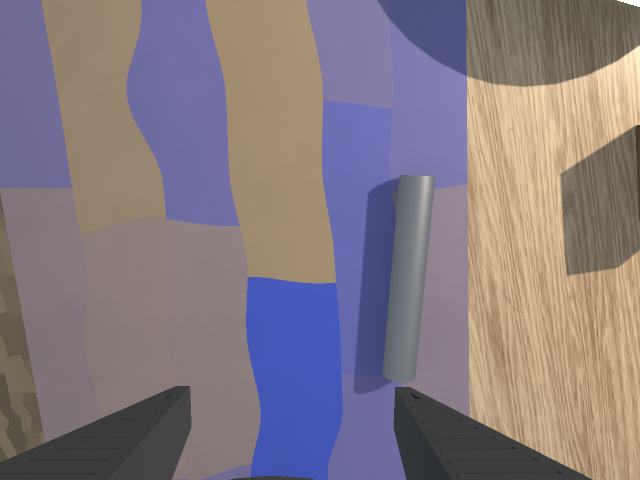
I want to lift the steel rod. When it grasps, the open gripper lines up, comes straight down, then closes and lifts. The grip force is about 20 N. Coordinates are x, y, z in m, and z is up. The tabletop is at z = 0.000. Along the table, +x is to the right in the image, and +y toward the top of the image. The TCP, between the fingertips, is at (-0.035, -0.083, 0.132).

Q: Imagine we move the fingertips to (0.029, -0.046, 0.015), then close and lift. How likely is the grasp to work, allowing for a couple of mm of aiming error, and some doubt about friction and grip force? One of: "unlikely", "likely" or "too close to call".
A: too close to call

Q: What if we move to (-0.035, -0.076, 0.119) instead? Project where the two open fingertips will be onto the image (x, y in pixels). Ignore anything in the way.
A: (201, 363) and (387, 364)

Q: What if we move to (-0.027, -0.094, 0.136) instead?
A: (216, 446) and (423, 446)

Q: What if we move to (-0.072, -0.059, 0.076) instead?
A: (138, 283) and (283, 285)

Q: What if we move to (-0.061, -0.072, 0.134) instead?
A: (96, 375) and (308, 376)

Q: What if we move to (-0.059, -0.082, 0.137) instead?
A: (99, 415) and (314, 415)

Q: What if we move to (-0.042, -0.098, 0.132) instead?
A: (170, 451) and (370, 451)
